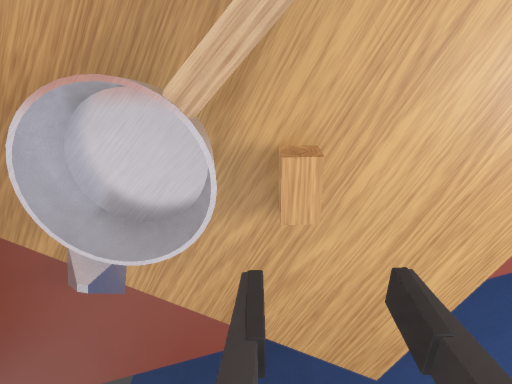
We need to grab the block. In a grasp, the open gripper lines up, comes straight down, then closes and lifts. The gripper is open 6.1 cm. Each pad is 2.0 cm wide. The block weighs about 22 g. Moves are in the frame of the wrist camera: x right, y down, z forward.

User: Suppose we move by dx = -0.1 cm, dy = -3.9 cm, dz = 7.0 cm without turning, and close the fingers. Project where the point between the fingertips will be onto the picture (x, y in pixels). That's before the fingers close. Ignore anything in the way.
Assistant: (301, 202)

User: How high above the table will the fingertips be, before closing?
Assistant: 2.2 cm

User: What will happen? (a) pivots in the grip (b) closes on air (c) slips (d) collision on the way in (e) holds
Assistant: e
